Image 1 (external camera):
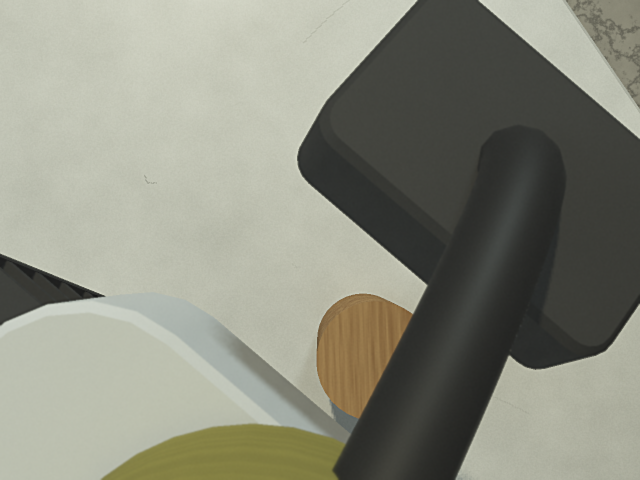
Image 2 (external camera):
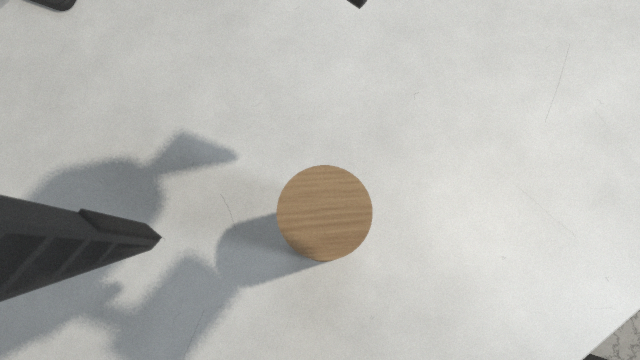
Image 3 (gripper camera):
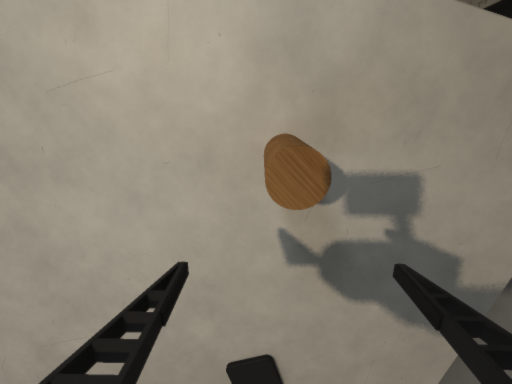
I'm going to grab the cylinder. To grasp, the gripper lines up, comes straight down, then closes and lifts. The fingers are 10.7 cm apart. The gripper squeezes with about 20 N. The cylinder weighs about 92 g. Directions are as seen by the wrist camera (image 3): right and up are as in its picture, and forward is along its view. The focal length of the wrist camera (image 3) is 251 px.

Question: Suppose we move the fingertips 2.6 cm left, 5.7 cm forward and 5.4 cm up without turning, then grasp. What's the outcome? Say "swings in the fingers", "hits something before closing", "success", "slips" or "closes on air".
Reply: hits something before closing

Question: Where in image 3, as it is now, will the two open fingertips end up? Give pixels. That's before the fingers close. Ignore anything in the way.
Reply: (175, 173) and (317, 173)

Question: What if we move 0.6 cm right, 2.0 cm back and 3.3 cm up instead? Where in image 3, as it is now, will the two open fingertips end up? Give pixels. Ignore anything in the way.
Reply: (189, 208) and (431, 209)

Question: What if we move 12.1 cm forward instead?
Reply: (220, 231) and (327, 232)

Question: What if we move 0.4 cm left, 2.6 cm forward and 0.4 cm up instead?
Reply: (194, 249) and (364, 251)
